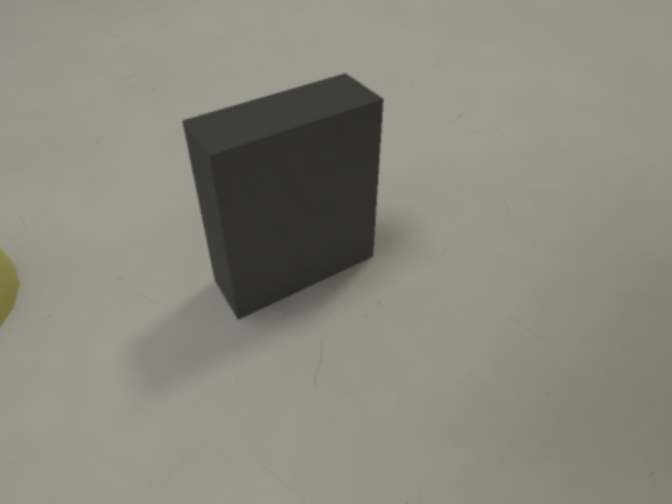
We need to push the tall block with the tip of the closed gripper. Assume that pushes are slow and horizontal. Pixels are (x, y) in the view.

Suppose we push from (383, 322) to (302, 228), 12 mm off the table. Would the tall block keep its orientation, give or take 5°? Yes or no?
No
